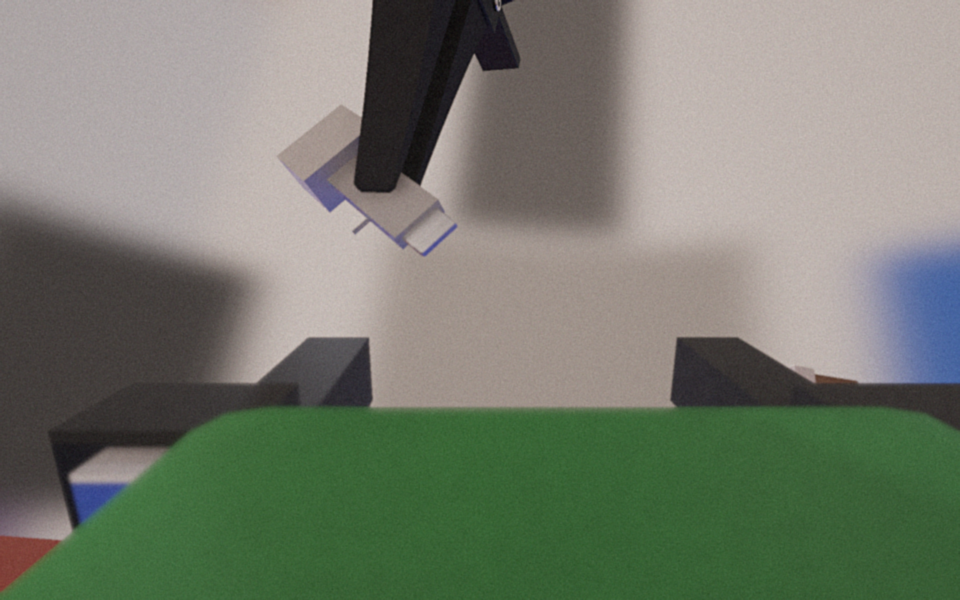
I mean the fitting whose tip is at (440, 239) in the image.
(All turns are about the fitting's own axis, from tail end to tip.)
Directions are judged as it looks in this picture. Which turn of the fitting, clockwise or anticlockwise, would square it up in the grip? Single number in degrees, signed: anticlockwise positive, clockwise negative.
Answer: +13
